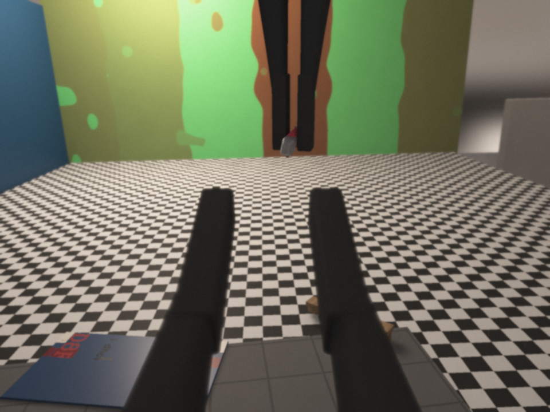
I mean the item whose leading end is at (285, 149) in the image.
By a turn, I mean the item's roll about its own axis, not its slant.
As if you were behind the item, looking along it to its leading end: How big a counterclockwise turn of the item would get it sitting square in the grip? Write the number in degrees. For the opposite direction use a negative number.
-11

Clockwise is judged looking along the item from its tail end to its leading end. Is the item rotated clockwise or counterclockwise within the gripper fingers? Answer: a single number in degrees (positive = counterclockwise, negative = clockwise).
11

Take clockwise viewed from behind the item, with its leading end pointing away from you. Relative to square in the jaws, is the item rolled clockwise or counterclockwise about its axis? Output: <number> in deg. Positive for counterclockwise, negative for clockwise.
11

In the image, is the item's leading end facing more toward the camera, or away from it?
toward
